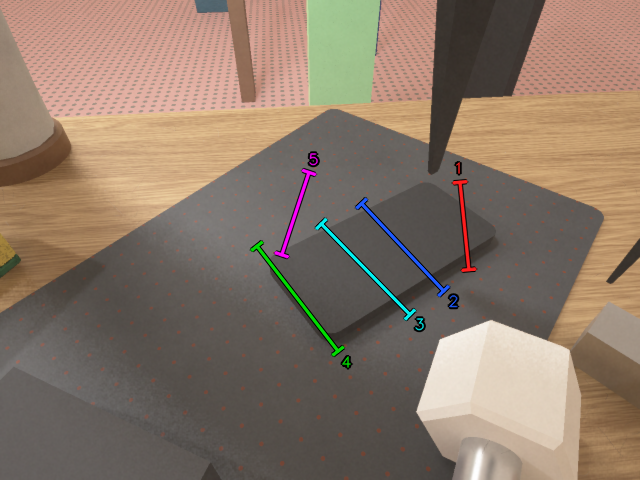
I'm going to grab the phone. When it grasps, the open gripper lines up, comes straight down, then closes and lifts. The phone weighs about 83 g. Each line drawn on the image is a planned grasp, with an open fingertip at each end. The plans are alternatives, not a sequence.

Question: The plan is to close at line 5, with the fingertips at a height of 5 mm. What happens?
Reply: A finger hits the phone on the way in.

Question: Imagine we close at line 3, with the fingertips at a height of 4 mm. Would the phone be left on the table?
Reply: No.

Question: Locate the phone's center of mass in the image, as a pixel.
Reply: (385, 249)
